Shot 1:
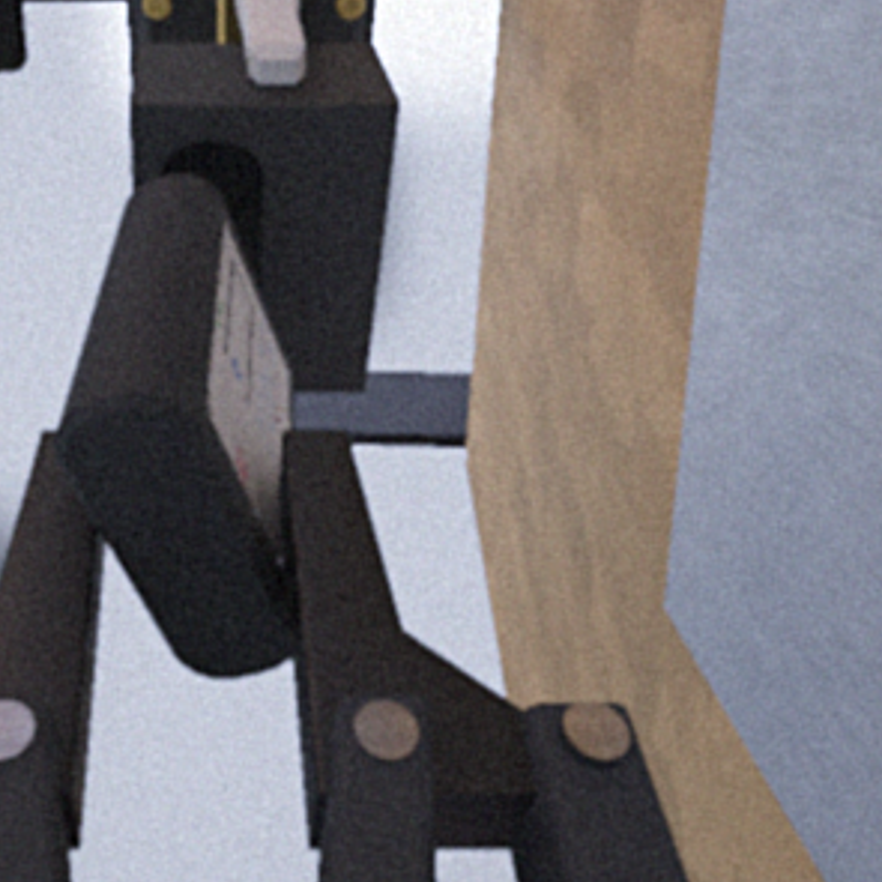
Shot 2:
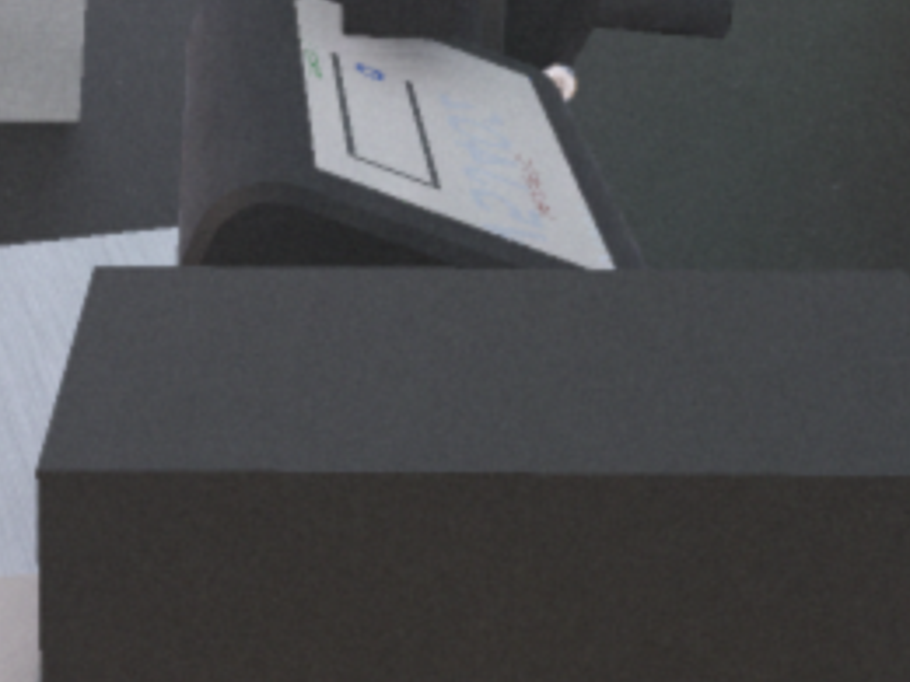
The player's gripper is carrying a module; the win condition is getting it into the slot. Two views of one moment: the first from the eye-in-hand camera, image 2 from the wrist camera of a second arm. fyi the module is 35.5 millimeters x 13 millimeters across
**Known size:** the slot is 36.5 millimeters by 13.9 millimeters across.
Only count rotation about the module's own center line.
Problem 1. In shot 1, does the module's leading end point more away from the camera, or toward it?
Away
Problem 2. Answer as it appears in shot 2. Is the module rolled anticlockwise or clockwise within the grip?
Clockwise
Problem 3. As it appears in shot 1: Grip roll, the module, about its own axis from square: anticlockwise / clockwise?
Anticlockwise
